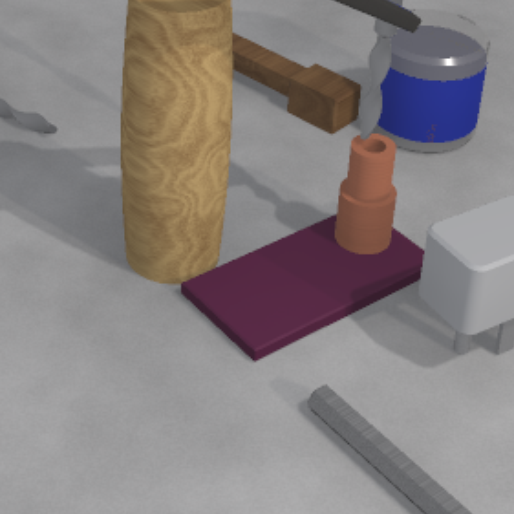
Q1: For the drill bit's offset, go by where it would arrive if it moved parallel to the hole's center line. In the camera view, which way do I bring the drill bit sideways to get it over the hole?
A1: To the right
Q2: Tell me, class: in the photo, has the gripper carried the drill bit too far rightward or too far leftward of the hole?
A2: It has carried it too far leftward.
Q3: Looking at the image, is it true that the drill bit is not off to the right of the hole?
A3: Yes
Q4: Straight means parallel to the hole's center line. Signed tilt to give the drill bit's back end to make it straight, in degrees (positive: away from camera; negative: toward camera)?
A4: -3.9°
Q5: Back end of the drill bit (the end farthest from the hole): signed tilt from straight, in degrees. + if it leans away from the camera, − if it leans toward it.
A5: 3.9°
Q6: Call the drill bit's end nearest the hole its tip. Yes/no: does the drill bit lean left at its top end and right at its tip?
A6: no
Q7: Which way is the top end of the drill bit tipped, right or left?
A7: It's tipped right.
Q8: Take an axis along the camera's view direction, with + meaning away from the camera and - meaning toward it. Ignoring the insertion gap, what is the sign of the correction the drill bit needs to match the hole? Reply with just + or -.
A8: -
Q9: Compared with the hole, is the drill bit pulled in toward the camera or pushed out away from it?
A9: Pushed out
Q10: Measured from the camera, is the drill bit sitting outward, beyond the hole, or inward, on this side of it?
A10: Outward
